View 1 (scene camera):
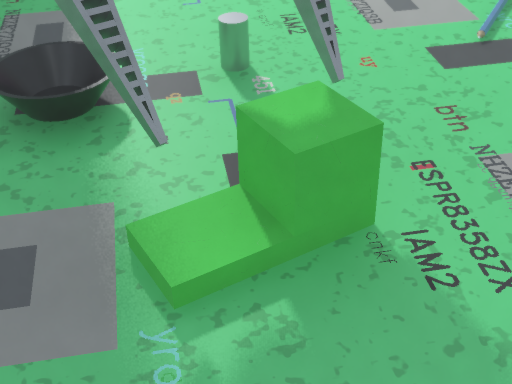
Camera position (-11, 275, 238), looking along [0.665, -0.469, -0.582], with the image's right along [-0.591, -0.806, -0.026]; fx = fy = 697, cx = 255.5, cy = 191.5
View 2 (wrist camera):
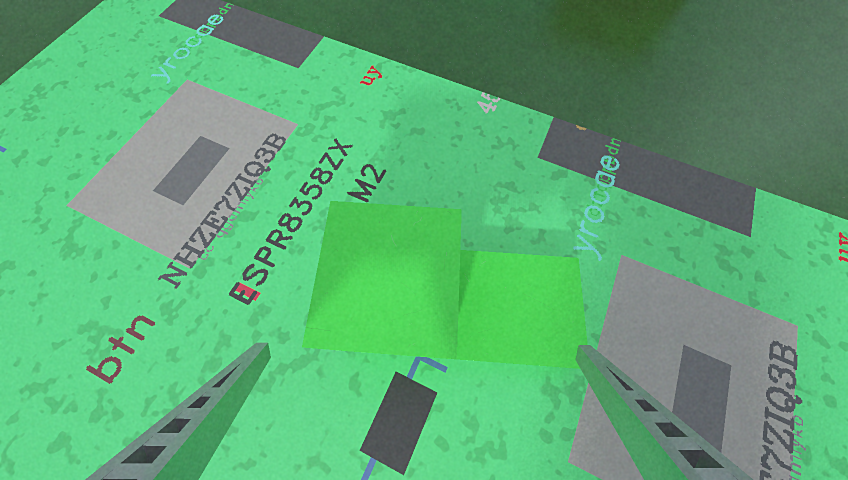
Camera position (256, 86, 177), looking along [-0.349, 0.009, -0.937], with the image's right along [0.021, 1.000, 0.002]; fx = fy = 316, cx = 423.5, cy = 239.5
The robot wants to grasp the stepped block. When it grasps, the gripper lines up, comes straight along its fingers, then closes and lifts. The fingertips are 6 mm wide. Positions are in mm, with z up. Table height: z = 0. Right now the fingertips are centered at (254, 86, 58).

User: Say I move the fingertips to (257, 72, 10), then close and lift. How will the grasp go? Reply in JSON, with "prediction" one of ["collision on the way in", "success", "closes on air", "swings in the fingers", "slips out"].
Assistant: {"prediction": "collision on the way in"}
